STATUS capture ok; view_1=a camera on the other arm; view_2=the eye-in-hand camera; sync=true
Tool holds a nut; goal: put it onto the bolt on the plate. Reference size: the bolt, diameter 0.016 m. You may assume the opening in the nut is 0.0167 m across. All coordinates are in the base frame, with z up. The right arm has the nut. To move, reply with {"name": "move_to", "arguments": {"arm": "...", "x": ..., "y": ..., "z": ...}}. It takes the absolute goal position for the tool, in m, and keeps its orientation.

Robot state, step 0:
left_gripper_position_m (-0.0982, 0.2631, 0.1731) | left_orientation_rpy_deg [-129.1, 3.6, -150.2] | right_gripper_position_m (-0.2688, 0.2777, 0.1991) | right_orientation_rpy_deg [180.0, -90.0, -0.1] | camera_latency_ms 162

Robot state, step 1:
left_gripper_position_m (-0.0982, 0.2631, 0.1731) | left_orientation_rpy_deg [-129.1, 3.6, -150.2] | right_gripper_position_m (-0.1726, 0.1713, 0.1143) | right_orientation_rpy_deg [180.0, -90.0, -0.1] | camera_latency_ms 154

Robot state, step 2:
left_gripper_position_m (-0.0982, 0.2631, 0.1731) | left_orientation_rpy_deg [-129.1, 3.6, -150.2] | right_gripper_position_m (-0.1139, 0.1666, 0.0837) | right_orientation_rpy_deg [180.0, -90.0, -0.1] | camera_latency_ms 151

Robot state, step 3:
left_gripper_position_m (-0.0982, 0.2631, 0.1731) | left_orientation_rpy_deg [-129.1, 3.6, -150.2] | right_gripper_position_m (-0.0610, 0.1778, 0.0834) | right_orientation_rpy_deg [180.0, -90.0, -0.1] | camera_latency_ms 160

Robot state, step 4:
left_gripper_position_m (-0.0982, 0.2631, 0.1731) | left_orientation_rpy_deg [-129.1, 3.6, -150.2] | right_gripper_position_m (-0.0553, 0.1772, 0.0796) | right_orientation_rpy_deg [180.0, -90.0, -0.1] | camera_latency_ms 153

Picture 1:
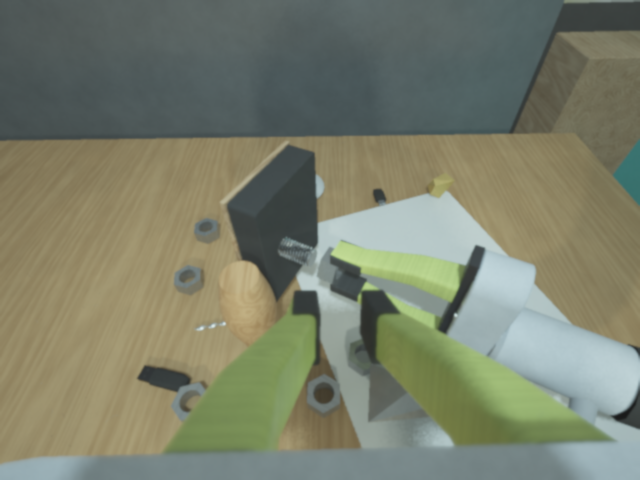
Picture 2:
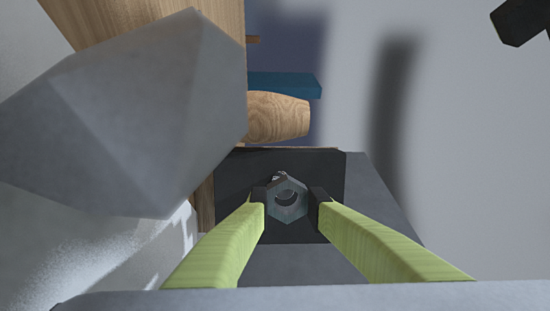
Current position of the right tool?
(-0.0553, 0.1772, 0.0796)
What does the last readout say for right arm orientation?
[180.0, -90.0, -0.1]
